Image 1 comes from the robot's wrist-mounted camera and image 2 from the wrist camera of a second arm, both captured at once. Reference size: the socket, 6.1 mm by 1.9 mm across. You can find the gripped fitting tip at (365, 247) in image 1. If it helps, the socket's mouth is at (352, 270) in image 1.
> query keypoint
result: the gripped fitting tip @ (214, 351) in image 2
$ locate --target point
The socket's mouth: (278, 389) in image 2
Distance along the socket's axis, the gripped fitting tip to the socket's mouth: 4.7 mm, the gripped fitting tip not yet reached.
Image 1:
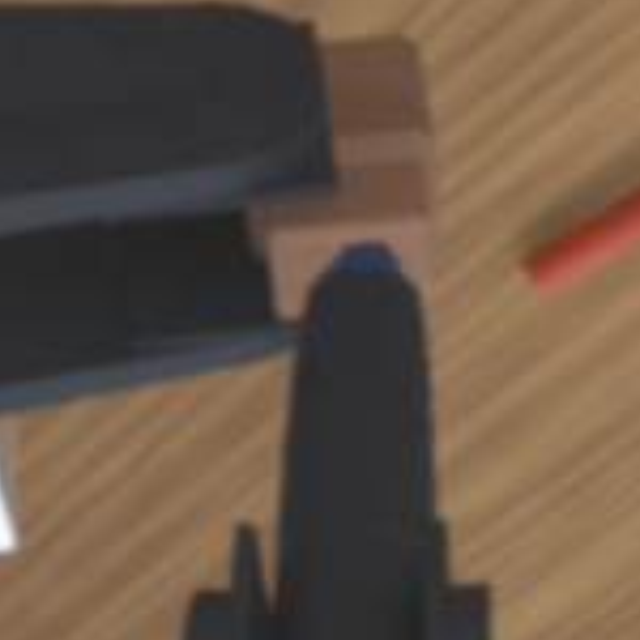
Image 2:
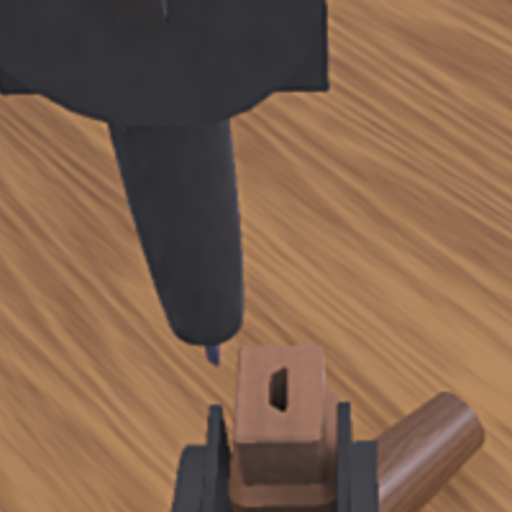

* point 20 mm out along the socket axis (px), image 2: (257, 234)
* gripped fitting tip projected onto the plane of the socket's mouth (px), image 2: (221, 383)
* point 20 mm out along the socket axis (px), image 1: (376, 444)
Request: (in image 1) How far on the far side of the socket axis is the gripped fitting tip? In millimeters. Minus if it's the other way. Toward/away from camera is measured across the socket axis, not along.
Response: -5.9
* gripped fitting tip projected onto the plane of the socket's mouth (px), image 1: (360, 208)
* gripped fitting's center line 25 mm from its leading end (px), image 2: (177, 156)
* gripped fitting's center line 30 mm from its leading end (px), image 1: (356, 542)
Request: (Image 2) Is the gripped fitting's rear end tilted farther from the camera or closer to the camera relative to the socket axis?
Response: closer
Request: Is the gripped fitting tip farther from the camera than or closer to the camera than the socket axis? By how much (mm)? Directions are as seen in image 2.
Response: farther, 2.0 mm
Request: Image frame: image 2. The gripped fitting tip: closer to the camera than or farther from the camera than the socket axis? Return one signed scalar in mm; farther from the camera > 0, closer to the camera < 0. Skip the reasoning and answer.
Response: 2.0
